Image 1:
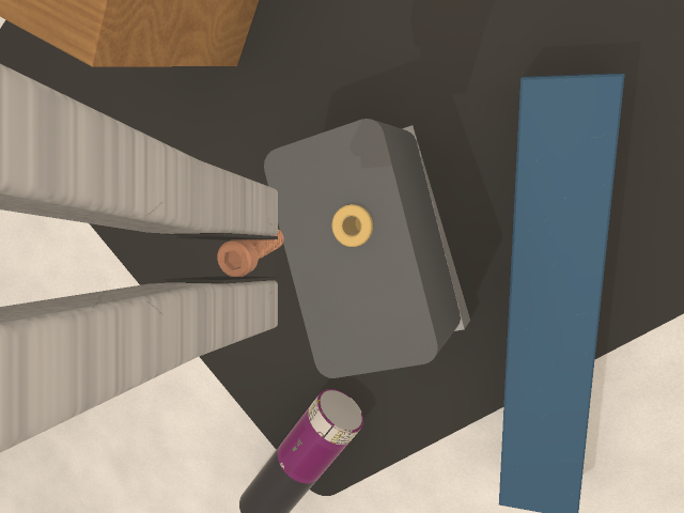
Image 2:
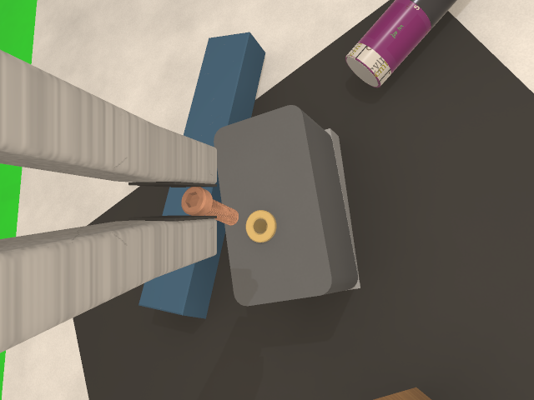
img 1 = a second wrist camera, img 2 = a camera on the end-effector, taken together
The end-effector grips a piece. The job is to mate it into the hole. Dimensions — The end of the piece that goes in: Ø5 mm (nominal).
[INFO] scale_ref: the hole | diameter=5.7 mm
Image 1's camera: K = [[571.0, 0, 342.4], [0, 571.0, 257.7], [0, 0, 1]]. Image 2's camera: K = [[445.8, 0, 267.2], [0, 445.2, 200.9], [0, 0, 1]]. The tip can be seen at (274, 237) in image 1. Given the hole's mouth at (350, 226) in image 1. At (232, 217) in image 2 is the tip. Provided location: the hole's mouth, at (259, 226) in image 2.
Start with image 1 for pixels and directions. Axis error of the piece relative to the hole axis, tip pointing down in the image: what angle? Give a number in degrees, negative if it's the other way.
-8

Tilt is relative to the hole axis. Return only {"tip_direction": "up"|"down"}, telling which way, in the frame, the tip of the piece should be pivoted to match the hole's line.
{"tip_direction": "down"}

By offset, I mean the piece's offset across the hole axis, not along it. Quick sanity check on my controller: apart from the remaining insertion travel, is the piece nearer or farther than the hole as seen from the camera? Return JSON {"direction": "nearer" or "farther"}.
{"direction": "farther"}

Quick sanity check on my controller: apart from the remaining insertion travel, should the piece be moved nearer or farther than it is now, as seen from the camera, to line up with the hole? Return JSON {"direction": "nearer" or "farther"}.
{"direction": "nearer"}
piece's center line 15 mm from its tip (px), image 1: (244, 254)
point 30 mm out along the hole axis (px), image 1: (306, 235)
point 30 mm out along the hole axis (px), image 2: (217, 218)
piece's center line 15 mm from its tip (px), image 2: (203, 204)
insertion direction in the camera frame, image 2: [0.42, 0.12, 0.90]
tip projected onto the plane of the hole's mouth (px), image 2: (276, 225)
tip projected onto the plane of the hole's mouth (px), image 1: (328, 227)
